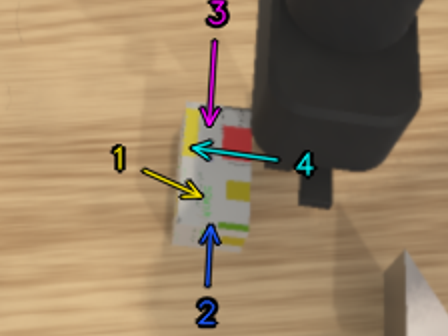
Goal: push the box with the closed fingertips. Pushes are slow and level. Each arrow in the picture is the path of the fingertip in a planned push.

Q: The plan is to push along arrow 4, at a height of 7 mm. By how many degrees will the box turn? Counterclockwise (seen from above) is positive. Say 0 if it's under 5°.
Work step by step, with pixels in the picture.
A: The push goes from (277, 160) to (193, 148).
In the picture, it goes mostly left.
The center of mass is at (212, 175). Projected to the push's height, it's at (210, 181).
The push's line passes above the center of mass.
Pushing left, above the center of mass, turns it counterclockwise.
Answer: 43
